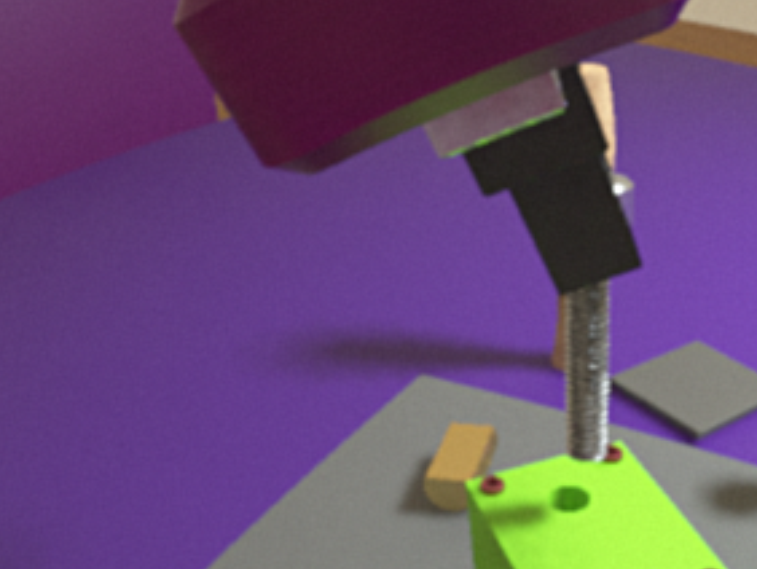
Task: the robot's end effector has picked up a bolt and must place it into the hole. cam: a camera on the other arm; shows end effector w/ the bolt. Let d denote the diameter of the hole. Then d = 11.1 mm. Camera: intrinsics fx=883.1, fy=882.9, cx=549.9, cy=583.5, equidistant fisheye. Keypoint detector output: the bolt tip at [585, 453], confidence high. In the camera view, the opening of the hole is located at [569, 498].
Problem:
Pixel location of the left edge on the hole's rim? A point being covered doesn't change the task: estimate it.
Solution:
[547, 498]
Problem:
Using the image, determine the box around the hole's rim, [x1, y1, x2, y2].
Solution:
[547, 485, 591, 512]
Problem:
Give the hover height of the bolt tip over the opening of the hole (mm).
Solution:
15 mm
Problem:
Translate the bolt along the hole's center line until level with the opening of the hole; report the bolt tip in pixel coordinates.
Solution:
[585, 503]
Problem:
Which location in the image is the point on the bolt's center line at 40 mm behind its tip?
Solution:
[587, 295]
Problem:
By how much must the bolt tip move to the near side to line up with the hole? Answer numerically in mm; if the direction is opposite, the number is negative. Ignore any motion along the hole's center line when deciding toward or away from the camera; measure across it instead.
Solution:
-2
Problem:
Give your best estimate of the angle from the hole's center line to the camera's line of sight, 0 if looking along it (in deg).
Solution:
51°
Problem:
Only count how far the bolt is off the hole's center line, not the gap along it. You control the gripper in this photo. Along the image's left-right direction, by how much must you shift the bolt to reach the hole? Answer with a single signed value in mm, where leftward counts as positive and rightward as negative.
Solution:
+4 mm
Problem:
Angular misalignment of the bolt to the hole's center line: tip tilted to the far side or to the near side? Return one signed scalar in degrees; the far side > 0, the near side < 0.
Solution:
-6
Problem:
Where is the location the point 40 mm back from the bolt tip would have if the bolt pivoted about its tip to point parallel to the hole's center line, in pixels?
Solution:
[588, 303]
